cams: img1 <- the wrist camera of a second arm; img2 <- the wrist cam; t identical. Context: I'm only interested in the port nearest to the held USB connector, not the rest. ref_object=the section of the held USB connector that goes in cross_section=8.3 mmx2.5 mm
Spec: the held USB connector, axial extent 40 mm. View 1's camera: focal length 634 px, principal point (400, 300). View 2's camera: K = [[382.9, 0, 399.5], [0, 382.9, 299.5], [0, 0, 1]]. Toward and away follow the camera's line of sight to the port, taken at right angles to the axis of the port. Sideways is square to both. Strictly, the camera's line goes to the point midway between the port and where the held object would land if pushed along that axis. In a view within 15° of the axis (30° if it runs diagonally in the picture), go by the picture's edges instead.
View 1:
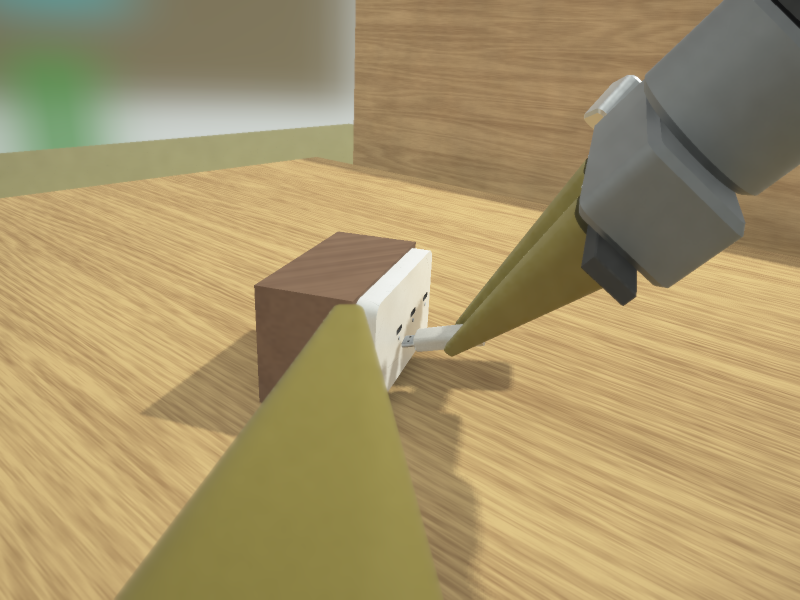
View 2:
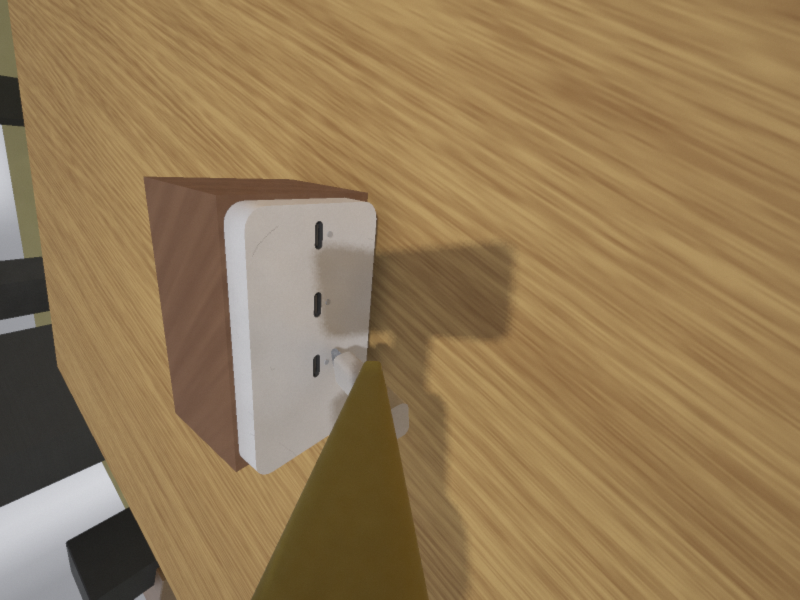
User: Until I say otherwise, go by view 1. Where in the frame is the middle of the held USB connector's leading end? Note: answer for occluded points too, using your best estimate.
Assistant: (403, 341)

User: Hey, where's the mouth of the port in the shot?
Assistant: (399, 329)

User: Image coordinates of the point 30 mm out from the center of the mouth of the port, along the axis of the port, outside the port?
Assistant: (460, 340)

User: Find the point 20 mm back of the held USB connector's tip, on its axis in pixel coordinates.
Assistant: (443, 337)

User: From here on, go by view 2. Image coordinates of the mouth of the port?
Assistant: (316, 366)

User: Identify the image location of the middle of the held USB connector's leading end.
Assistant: (334, 357)

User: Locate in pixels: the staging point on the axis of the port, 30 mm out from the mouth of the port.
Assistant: (380, 403)

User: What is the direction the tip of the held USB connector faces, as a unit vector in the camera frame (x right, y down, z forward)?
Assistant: [-0.57, -0.35, 0.74]

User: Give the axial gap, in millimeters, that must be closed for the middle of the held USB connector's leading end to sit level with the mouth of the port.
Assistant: 2.1 mm

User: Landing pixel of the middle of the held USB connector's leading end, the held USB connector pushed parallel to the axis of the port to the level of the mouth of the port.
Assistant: (330, 355)

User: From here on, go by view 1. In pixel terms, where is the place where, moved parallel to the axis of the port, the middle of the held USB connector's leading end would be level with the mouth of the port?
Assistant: (399, 341)

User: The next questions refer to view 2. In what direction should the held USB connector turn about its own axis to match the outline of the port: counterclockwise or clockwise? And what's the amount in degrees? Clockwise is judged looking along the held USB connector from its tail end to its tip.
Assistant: clockwise, 10°

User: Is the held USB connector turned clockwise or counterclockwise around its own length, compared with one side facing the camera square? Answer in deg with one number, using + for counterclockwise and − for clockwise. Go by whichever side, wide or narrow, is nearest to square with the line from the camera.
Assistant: -28

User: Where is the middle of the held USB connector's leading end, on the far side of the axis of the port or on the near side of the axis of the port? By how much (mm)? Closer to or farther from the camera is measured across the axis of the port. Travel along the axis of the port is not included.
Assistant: far side, 4.0 mm

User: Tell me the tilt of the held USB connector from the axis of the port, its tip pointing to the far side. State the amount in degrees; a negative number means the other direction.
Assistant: 12

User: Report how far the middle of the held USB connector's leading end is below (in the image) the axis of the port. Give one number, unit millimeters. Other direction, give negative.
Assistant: -5.6

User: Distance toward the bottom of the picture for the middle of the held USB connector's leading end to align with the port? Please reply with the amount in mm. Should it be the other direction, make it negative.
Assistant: 5.6
